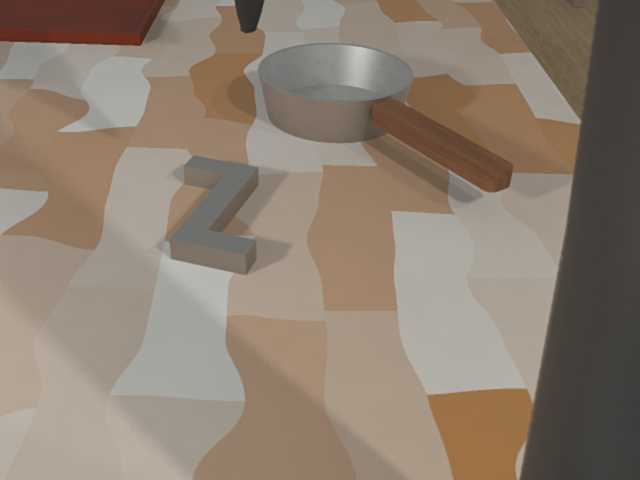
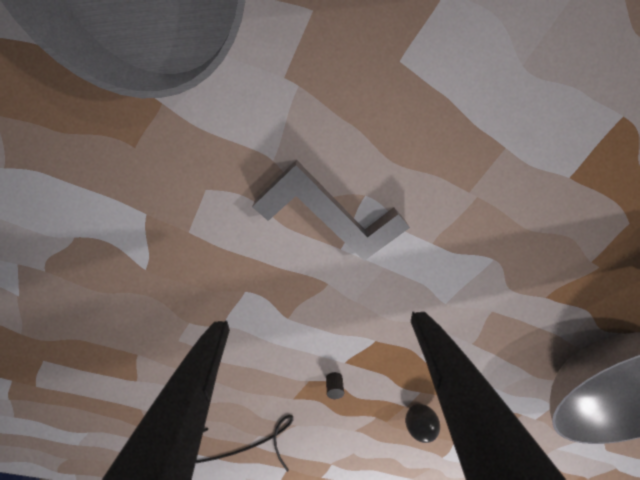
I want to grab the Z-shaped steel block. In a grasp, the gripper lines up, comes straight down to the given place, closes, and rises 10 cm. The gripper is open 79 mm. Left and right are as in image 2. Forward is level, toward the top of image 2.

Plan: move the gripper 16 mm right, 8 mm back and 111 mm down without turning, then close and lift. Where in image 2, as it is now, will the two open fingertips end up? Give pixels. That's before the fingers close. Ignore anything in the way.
(284, 221) and (387, 217)

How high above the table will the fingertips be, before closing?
19 mm

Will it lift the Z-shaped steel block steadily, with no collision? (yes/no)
no
